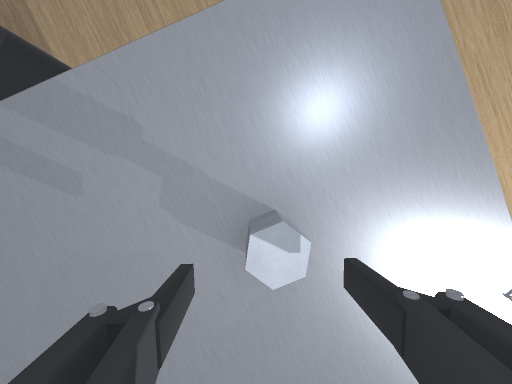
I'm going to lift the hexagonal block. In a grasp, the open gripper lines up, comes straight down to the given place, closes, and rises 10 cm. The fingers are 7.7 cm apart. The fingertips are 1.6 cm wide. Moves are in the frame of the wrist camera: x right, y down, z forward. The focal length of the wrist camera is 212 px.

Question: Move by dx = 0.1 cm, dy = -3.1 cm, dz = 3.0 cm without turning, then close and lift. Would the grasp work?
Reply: No.

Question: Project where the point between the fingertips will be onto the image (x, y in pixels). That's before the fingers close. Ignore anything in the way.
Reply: [267, 211]

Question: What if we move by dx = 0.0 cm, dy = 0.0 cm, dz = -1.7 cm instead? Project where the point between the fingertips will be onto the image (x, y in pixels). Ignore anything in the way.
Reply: [272, 291]

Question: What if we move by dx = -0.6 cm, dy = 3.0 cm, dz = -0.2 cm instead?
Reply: [258, 337]

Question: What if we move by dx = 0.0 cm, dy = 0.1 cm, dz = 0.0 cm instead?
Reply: [269, 278]

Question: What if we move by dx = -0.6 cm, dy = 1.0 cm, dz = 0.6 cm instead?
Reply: [258, 290]
